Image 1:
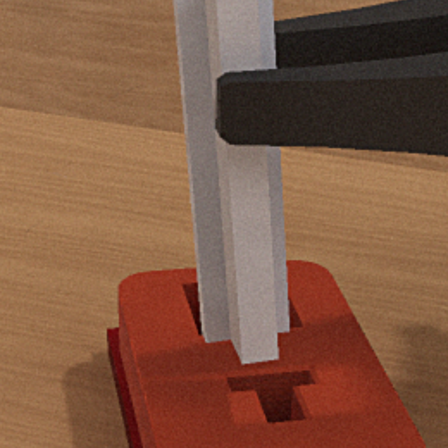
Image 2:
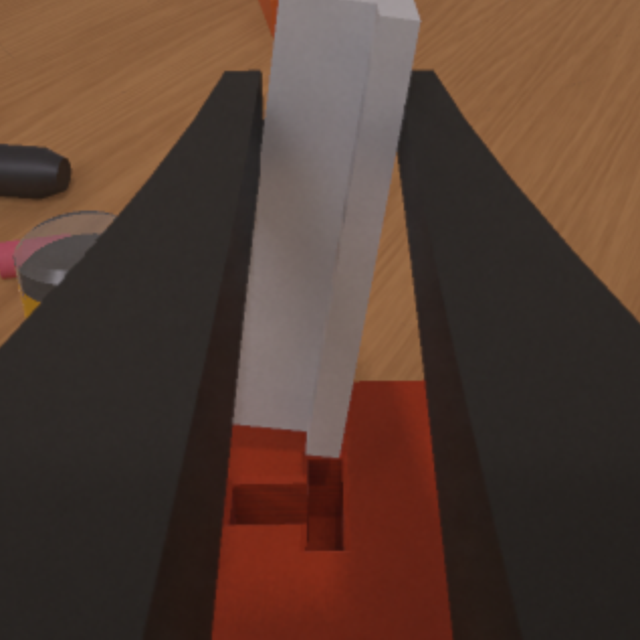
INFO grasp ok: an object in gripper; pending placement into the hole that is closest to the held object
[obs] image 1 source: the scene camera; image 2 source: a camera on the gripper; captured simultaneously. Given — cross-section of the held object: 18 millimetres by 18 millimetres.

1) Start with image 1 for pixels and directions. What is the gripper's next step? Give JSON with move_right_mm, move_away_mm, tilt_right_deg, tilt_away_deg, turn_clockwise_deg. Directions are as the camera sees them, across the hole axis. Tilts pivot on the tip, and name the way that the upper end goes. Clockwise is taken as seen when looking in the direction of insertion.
{"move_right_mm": 5.9, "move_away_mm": 1.7, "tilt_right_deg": 6, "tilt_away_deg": -7, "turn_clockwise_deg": -1}
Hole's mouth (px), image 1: (277, 393)
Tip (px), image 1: (251, 344)
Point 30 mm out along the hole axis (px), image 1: (284, 270)
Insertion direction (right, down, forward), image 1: [-0.02, 0.82, 0.57]
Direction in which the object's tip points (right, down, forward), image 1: [0.07, 0.88, 0.46]
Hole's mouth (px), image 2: (287, 499)
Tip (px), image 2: (284, 413)
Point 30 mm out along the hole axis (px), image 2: (281, 361)
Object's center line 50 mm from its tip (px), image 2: (325, 141)
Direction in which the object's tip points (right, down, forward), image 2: [-0.14, 0.90, 0.42]
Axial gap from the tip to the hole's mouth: 13 mm
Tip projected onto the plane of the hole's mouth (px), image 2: (286, 470)
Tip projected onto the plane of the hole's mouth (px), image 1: (249, 397)

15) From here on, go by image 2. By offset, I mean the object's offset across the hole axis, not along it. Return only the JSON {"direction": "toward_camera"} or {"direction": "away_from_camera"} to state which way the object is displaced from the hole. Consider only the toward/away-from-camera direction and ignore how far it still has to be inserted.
{"direction": "away_from_camera"}

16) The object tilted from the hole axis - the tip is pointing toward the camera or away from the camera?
Toward
